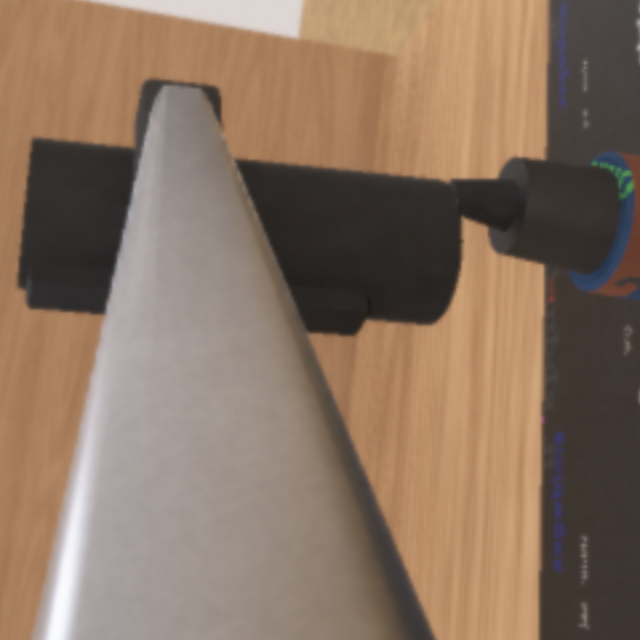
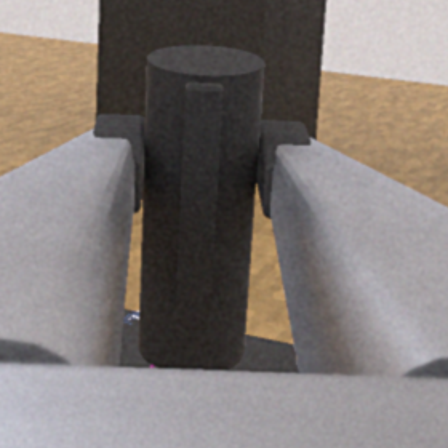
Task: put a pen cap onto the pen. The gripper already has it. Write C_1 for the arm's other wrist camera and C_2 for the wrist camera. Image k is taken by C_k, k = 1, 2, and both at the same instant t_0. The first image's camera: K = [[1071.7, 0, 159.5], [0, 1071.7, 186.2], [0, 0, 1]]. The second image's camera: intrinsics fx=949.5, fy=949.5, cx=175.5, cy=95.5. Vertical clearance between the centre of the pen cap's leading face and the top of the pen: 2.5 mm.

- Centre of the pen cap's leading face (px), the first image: (434, 252)
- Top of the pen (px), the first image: (449, 195)
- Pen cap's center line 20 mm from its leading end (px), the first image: (264, 236)
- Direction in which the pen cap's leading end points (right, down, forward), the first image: [0.99, 0.10, 0.11]
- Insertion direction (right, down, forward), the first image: [0.98, 0.17, 0.05]
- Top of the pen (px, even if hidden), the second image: (191, 336)
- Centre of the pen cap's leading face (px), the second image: (191, 347)
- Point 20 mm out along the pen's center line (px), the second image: (196, 222)
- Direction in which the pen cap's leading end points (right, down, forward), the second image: [-0.04, 0.96, 0.29]
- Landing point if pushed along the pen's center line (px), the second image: (190, 362)
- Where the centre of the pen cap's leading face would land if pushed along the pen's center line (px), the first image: (456, 256)

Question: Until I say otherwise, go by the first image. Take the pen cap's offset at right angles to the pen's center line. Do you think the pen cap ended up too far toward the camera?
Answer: Yes

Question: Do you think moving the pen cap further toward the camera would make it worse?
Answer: Yes

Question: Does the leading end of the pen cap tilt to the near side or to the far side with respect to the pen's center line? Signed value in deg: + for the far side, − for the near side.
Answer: 4

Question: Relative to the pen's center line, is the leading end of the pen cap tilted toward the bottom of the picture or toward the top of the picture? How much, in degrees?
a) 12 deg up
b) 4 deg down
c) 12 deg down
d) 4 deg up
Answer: d

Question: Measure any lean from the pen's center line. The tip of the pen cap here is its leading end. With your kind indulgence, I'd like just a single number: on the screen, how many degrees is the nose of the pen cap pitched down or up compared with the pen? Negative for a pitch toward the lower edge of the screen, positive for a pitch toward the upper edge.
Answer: +4°
